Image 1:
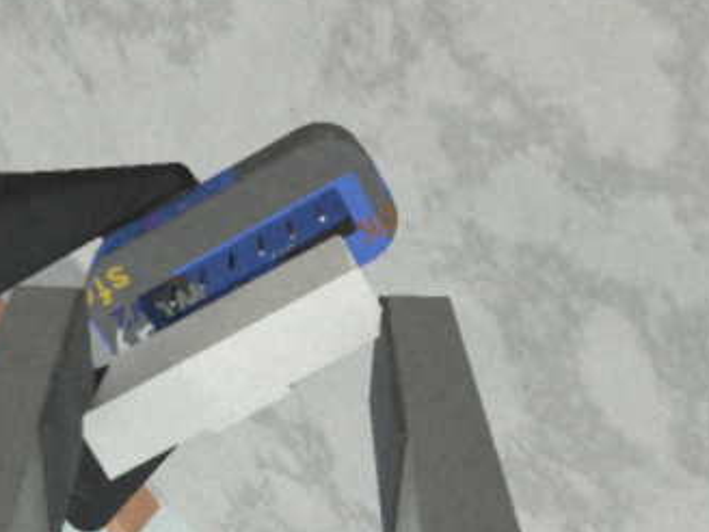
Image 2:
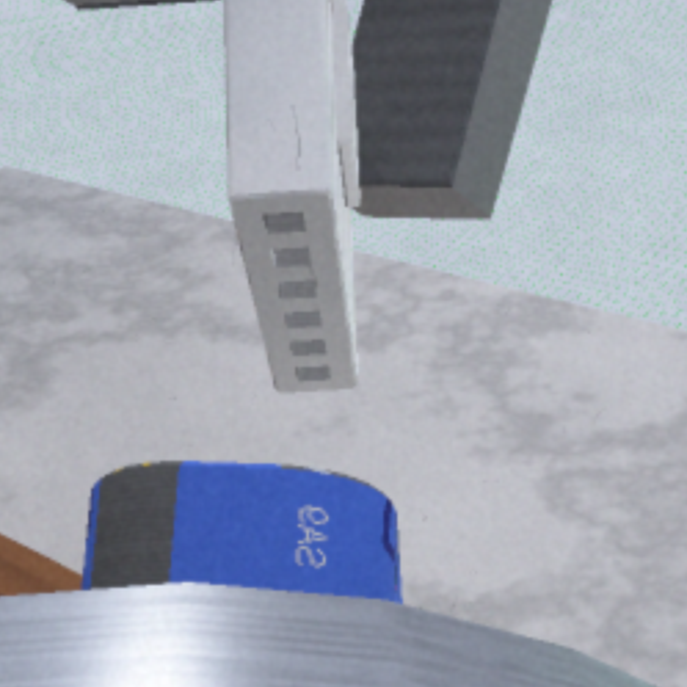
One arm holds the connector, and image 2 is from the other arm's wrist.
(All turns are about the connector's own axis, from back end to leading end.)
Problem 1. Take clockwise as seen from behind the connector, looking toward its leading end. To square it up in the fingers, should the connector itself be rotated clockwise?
yes
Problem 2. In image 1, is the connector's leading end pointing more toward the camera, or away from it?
away
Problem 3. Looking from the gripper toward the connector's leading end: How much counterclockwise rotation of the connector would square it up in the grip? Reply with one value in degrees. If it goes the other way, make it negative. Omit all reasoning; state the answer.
-30.6
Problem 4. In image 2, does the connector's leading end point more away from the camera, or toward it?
toward
